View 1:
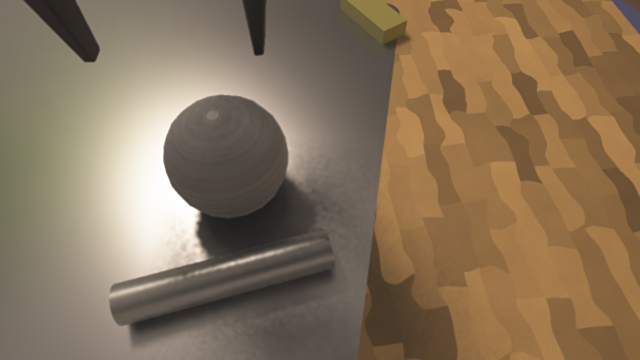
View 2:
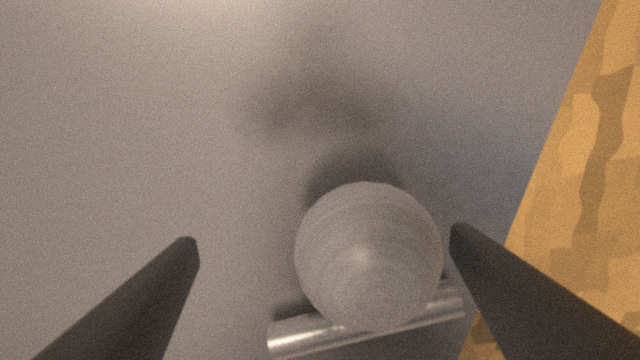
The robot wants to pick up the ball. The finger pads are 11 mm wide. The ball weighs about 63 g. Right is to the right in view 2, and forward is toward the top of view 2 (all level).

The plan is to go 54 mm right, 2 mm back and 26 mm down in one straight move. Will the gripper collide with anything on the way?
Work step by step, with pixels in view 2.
Path of the gripper's tip: (323, 244) to (475, 207)
Height above the table: 68 mm to 42 mm
After 49 mm, a finger hits the ball at (348, 228).
Answer: Yes.
